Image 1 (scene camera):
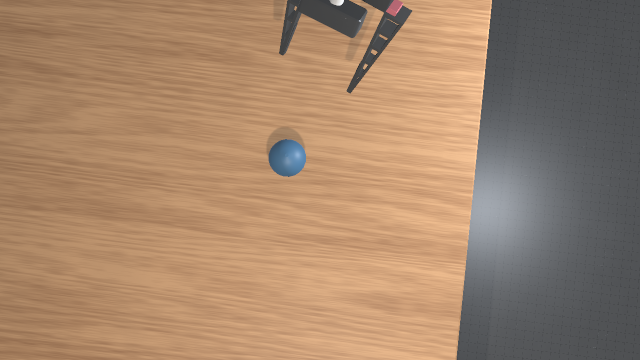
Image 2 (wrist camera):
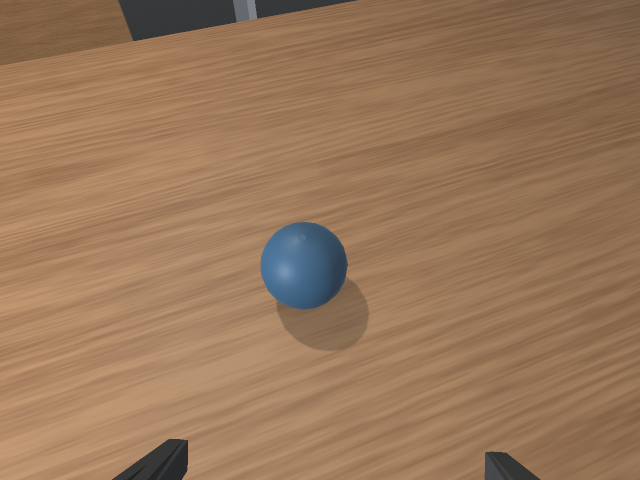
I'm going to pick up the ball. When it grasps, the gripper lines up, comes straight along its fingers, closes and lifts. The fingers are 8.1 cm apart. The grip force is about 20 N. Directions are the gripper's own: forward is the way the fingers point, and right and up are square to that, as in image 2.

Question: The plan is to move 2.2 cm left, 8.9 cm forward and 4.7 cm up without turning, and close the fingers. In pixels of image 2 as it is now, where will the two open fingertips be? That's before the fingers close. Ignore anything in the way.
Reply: [210, 261] and [374, 265]

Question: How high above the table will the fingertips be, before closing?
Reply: 2.6 cm

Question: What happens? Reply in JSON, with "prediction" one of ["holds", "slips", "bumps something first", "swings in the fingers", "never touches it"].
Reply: {"prediction": "holds"}
